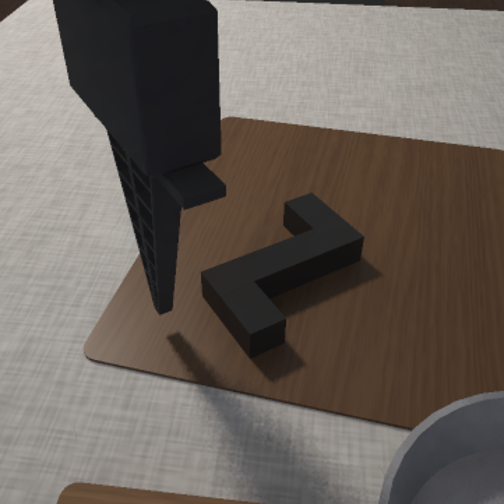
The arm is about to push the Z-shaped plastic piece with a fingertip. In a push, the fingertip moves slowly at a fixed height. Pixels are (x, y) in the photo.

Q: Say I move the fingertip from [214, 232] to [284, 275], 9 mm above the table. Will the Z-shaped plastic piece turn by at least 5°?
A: Yes.
